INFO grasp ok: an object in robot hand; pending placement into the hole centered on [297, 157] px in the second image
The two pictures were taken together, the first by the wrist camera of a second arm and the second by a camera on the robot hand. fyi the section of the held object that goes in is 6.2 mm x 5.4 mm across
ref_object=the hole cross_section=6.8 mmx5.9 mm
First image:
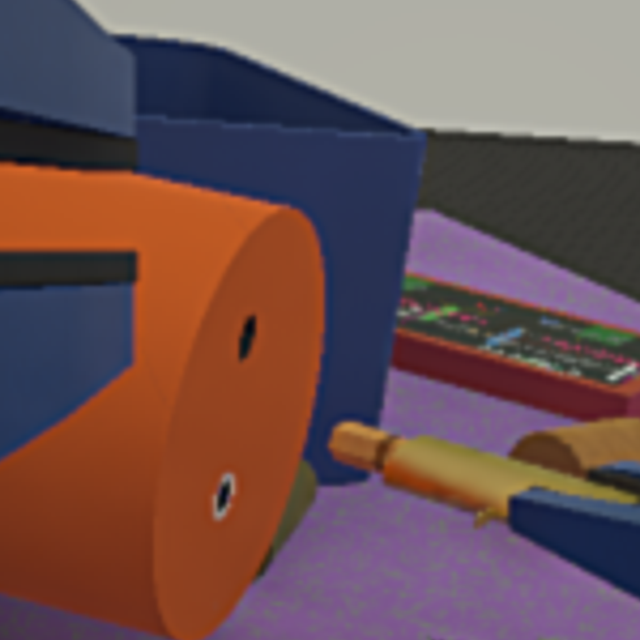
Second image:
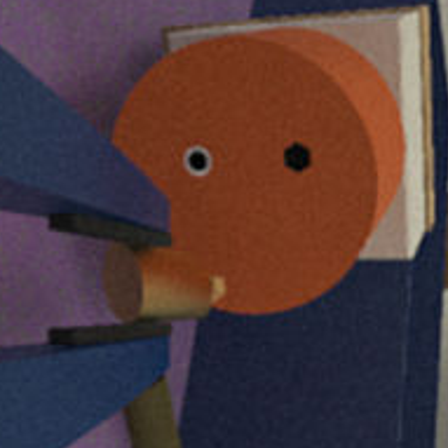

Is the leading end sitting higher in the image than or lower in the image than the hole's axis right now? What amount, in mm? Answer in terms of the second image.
lower, 28.8 mm

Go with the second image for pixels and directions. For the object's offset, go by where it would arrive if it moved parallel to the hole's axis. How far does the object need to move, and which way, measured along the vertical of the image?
28.8 mm toward the top

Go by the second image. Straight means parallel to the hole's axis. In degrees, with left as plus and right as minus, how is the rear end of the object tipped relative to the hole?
-2°

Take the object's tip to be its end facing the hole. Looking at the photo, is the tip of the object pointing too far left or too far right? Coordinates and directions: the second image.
It's pointing too far left.

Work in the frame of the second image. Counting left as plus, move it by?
-17.6 mm

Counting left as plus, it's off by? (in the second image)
17.6 mm

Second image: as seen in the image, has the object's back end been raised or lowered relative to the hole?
it's been raised.

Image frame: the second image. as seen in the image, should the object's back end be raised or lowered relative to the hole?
it should be lowered.
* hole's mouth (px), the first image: (247, 338)
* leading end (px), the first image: (340, 440)
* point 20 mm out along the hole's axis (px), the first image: (384, 369)
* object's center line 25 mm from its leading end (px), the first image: (476, 481)
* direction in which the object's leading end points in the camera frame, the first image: [-0.82, -0.19, 0.54]
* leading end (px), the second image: (213, 287)
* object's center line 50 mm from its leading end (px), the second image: (124, 282)
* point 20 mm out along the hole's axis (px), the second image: (272, 176)
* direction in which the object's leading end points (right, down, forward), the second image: [0.20, 0.00, 0.98]
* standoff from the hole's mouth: 7.9 mm
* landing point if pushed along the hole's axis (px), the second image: (224, 276)
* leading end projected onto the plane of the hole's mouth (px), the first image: (292, 428)

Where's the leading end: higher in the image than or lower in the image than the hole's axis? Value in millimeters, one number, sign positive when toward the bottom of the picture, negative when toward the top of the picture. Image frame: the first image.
+11.2
